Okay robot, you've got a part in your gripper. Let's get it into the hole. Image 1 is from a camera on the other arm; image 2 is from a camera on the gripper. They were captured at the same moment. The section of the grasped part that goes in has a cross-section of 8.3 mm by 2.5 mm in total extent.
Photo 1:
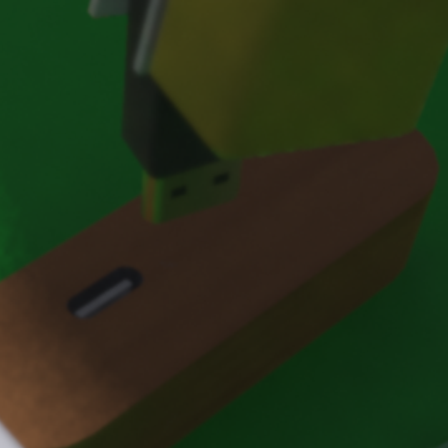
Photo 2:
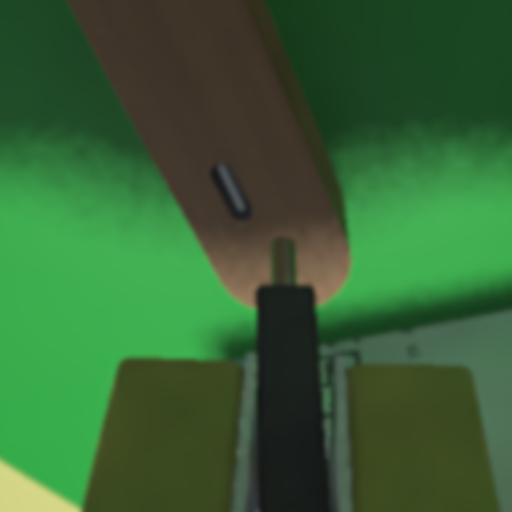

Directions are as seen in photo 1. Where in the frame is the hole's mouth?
(105, 292)
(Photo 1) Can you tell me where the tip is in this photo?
(189, 203)
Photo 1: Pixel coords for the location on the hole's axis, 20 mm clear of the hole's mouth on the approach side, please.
(138, 121)
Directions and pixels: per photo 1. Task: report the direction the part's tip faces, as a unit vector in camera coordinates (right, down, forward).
[0.09, 0.71, 0.70]
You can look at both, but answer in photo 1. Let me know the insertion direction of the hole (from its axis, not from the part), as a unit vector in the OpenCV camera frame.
[-0.02, 0.75, 0.66]
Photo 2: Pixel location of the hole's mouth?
(231, 192)
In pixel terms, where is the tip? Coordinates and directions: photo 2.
(282, 263)
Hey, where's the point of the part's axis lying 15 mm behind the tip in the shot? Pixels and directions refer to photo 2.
(287, 386)
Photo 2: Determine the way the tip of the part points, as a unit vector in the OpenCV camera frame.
[-0.05, -0.72, 0.69]
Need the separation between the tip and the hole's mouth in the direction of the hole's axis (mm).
16
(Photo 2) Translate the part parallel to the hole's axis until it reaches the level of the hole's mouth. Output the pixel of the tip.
(282, 176)
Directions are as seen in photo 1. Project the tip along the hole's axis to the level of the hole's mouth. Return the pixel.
(159, 333)
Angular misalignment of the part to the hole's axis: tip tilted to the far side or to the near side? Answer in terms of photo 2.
Near side
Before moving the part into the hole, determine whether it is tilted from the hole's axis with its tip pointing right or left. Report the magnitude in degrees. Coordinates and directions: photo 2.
2° left
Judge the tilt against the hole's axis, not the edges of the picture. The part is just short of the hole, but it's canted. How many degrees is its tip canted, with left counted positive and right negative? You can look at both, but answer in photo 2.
+2°
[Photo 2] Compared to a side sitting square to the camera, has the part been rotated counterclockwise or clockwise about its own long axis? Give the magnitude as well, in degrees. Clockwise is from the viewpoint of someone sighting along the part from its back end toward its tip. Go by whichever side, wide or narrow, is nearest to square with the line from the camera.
2° clockwise
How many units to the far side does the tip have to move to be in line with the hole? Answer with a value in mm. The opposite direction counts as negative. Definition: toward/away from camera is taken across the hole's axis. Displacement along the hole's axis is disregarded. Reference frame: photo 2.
3
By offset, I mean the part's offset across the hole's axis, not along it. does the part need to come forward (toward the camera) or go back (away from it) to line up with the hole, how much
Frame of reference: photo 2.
back, 3 mm
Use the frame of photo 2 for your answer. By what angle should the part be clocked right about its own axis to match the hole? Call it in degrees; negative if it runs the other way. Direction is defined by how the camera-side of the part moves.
-21
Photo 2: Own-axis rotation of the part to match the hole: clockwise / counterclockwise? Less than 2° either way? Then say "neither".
Counterclockwise
